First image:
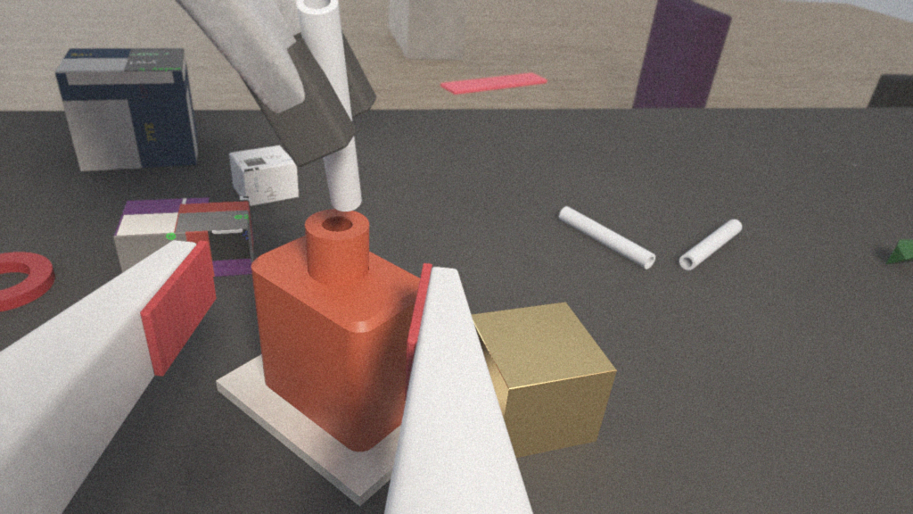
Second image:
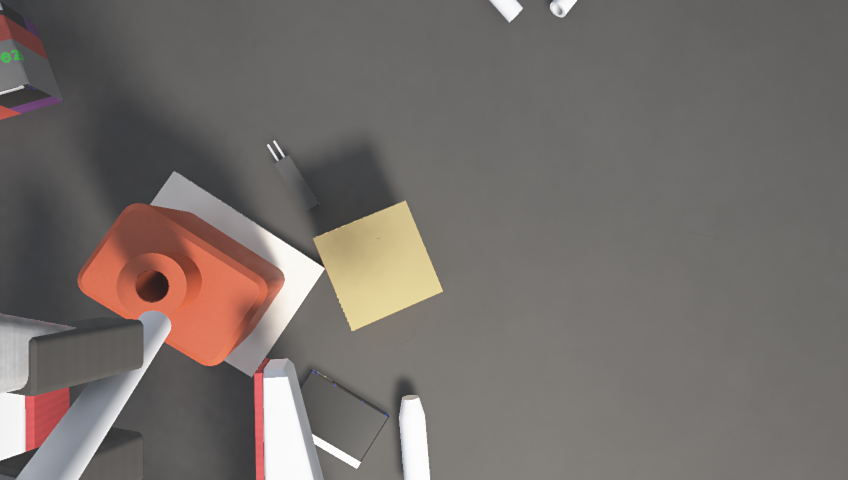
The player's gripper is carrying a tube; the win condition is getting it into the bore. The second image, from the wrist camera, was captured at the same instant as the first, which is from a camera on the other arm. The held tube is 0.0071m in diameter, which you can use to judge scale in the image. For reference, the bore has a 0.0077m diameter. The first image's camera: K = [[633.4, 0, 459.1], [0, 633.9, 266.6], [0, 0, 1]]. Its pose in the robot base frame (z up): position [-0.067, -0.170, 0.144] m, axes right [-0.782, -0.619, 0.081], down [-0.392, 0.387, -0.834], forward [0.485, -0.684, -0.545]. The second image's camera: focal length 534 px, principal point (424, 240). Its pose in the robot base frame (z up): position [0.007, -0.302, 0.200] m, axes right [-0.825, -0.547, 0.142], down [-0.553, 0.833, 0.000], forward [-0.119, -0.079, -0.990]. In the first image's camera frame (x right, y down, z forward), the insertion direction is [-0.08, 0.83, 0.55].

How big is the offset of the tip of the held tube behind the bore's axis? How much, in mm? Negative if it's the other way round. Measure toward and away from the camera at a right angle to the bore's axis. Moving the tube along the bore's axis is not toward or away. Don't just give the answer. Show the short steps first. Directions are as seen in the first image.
The first image: tip at (346, 200), bore at (337, 223)
The second image: tip at (154, 324), bore at (151, 286)
Let g be the gap along the axis, d the offset away from the first image's camera, and s the offset to the right in the first image
s ≈ 2.3 mm
In the first image it looks 5.5 mm out along the axis: 0.87 g + 0.49 d = 5.5
In the second image it looks 8.5 mm across the axis (down is positive): -1.0 d - 0.01 s = 8.5
Solving: g = 11.1 mm, d = -8.5 mm
=> -8.5
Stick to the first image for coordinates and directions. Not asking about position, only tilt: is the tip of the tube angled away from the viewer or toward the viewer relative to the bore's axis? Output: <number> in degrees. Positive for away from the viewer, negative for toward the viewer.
20
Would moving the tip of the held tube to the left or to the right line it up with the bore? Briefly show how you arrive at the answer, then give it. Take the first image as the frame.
Tip at (346, 200), bore at (337, 223)
Gap along the axis ≈ 11.2 mm
Pushed straight in, it lands at (347, 240)
Its miss has a component of 9.4 px to the right
Scale that way ≈ 4.05 px/mm
Offset = 9.4 / 4.05 = 2.3 mm
=> Left
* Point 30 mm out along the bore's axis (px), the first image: (334, 110)
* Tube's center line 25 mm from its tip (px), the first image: (334, 117)
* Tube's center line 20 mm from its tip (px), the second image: (118, 377)
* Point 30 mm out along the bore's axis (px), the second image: (94, 299)
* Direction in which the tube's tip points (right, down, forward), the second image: [-0.13, -0.35, 0.93]
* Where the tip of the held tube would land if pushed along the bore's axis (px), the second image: (170, 317)
